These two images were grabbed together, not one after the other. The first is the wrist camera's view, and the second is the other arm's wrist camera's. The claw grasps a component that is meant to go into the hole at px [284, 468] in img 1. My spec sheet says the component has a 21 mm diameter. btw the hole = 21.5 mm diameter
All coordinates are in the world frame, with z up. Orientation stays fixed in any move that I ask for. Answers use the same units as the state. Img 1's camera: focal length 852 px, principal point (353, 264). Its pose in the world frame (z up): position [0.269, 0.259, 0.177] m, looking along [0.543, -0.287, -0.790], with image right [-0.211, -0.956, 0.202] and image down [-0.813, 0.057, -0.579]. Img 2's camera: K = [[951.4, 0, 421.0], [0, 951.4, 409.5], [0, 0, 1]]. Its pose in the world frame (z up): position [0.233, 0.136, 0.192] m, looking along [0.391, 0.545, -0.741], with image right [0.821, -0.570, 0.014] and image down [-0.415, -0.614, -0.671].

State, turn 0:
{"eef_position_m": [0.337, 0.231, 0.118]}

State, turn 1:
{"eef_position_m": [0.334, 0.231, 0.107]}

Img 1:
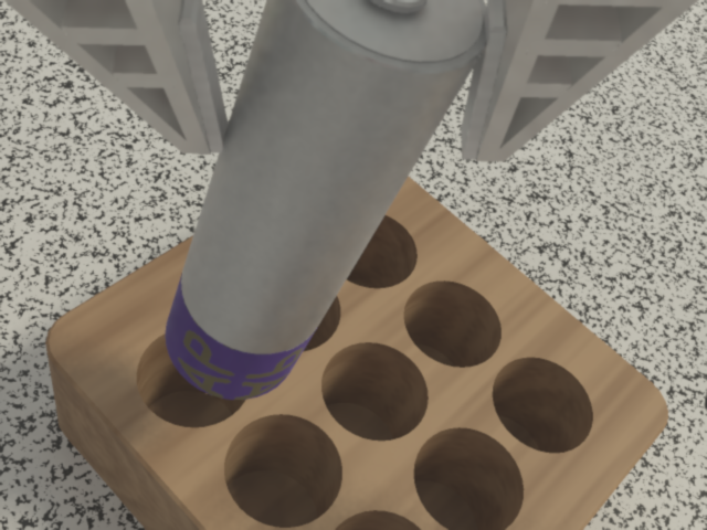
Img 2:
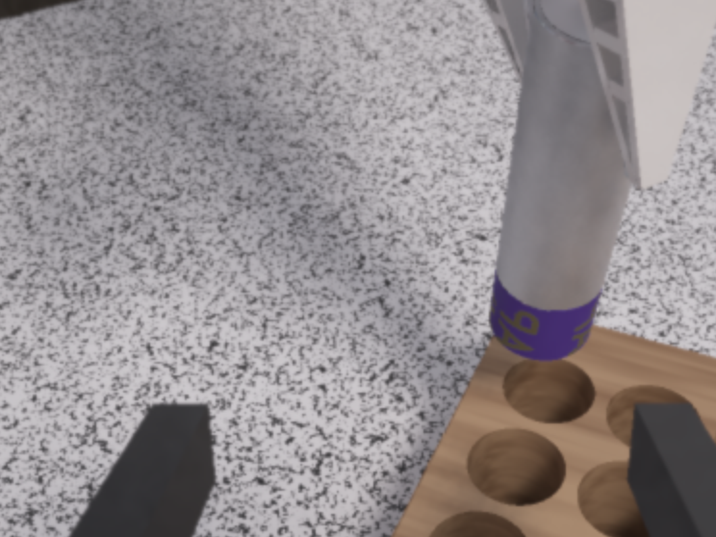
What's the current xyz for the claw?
[0.334, 0.231, 0.107]
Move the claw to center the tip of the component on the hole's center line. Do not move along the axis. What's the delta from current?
[-0.011, -0.010, 0.000]
